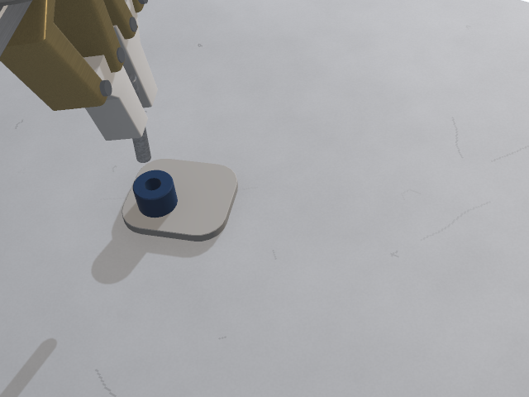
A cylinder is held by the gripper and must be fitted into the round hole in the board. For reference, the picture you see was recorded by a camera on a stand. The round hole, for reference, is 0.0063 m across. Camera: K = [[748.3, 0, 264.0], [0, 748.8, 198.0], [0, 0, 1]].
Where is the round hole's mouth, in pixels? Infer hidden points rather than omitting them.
(152, 184)

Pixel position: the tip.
(144, 158)

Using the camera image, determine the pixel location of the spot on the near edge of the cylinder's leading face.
(145, 163)

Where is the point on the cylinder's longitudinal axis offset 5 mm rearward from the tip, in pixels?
(142, 148)

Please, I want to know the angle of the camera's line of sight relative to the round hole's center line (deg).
44 deg

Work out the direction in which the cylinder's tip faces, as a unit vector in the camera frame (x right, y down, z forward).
[0.02, 0.65, 0.76]

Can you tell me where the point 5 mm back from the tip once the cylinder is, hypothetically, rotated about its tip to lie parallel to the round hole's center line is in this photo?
(141, 148)

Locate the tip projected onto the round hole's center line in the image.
(144, 156)

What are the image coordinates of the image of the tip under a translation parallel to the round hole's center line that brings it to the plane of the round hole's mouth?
(151, 186)

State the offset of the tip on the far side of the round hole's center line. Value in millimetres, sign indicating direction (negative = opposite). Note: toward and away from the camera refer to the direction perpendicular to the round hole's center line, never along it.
-1.0

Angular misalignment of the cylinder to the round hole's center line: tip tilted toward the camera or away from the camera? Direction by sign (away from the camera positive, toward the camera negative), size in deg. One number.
2
